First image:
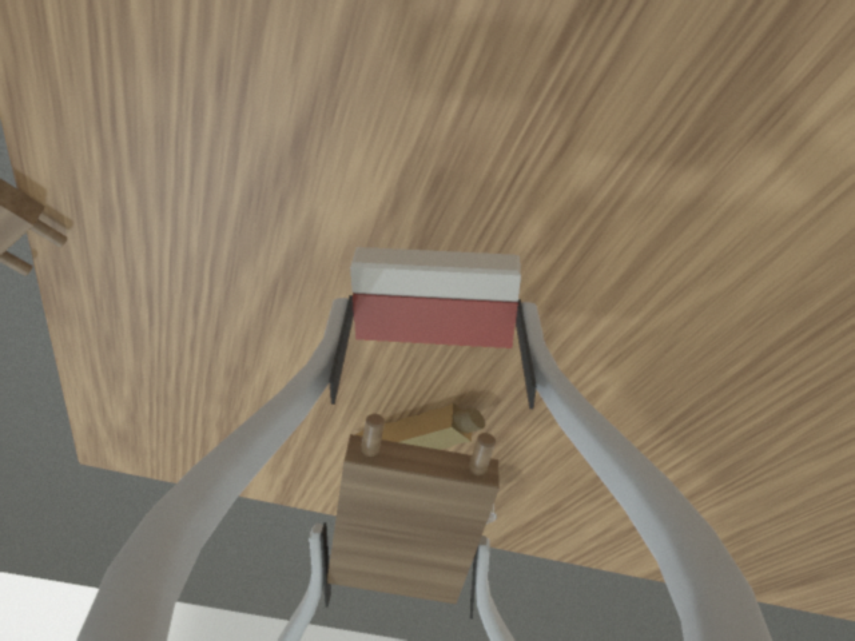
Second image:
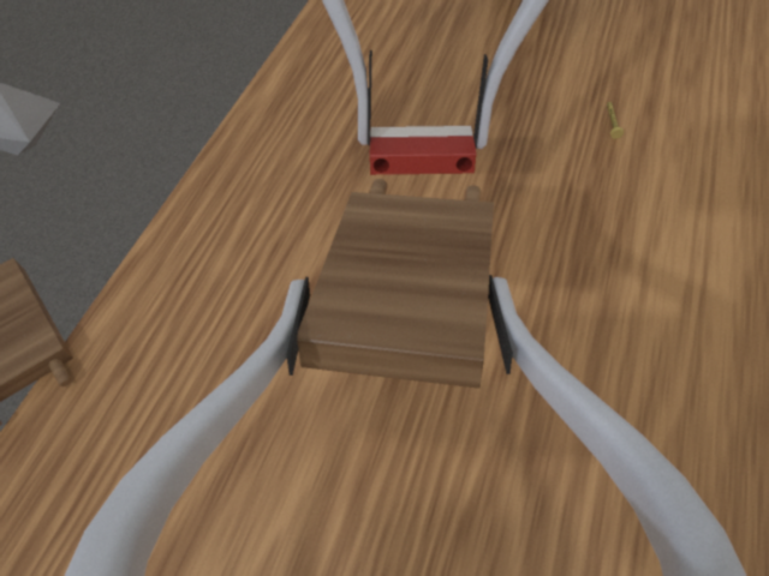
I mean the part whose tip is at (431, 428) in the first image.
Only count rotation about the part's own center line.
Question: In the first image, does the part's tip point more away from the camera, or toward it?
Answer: Toward
